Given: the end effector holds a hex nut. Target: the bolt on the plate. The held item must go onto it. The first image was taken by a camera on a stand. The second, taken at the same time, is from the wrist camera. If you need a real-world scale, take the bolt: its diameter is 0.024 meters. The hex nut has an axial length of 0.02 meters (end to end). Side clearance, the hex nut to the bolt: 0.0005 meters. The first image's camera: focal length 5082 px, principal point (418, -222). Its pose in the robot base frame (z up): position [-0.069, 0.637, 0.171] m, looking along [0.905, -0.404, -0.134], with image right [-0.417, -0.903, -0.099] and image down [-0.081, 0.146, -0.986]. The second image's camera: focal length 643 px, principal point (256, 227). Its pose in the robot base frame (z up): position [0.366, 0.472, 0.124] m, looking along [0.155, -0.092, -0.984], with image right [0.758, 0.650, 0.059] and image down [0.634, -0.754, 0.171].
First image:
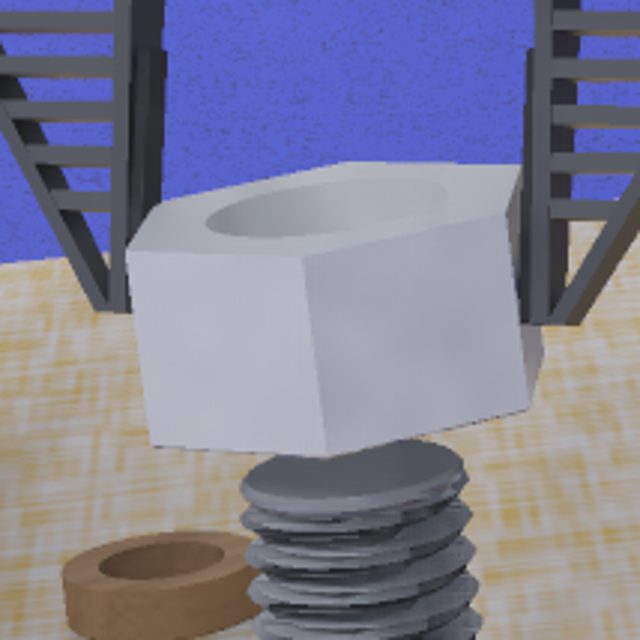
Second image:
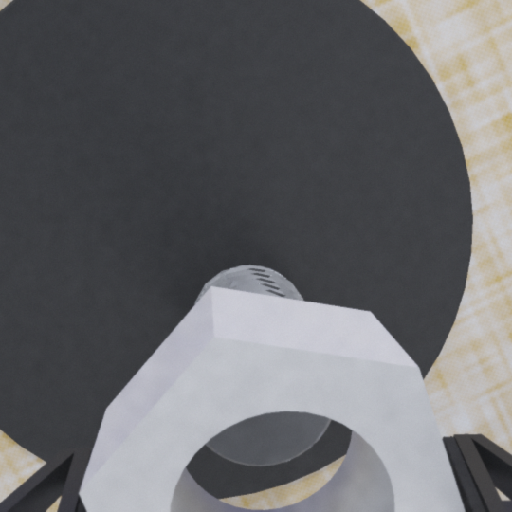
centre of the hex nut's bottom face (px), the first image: (351, 401)
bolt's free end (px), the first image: (351, 468)
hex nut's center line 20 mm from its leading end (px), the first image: (326, 211)
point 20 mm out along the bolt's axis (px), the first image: (331, 277)
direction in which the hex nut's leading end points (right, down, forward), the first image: [0.12, 0.98, 0.12]
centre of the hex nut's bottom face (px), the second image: (265, 429)
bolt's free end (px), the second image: (261, 397)
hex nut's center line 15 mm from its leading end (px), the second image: (277, 489)
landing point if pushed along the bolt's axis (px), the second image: (262, 408)
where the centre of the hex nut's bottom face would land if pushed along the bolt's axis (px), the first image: (357, 463)

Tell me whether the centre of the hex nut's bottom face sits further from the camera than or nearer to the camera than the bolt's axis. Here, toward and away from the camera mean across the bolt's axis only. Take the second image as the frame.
further

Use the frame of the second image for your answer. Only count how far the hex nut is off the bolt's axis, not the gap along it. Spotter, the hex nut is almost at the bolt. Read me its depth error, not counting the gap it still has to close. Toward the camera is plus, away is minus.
-1.7 mm
